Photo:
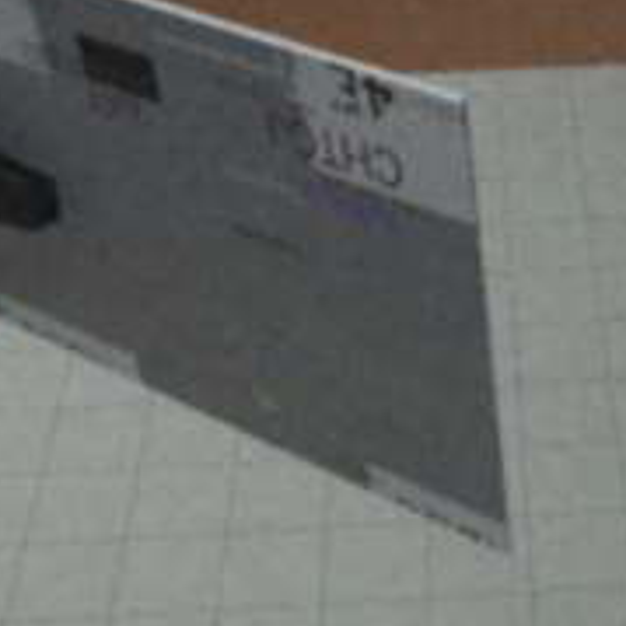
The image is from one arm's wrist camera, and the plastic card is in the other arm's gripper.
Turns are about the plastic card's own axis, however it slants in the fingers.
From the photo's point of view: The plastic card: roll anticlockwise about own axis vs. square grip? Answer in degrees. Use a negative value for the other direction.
8
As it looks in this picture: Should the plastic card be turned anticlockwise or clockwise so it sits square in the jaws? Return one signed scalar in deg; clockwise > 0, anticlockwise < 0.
8
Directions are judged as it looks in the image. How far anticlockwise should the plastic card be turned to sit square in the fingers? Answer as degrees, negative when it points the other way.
-8
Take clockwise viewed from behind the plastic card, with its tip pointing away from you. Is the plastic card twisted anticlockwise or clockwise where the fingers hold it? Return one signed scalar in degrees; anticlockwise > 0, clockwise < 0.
-8
